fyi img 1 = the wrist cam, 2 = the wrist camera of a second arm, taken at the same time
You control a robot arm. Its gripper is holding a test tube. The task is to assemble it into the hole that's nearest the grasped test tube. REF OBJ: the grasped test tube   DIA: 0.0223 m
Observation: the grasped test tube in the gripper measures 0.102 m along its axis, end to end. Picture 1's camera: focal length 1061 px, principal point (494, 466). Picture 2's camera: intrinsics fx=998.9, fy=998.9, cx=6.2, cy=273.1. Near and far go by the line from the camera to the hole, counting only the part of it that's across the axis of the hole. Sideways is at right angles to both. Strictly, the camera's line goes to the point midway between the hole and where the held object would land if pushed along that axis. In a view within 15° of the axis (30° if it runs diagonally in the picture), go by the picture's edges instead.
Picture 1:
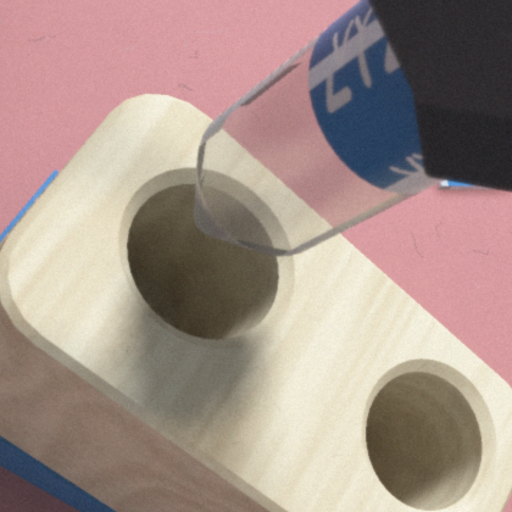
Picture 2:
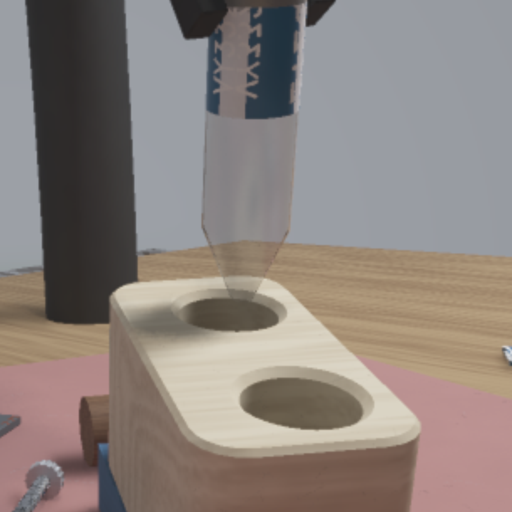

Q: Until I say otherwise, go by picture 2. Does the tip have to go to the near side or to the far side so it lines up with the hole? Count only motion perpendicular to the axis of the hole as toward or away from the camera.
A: Near side
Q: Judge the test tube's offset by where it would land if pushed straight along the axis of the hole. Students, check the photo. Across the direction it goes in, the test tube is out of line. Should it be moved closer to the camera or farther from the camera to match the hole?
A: Closer
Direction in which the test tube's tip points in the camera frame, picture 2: [0.04, 0.92, 0.38]
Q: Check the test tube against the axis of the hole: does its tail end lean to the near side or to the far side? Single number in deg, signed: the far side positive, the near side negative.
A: -2
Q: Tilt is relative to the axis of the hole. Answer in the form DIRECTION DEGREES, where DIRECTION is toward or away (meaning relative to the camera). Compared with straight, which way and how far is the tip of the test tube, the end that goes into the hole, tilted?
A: away 2
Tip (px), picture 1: (210, 219)
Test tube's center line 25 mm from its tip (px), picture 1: (285, 170)
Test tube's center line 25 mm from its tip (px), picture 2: (246, 209)
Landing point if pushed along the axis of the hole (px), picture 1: (207, 221)
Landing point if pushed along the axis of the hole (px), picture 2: (241, 302)
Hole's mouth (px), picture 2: (228, 309)
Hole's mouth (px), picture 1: (211, 258)
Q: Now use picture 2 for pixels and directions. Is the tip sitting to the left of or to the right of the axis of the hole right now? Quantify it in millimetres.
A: 3.2 mm right
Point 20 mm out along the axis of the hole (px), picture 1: (267, 219)
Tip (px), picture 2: (241, 298)
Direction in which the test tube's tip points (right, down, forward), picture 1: [-0.63, 0.10, 0.77]
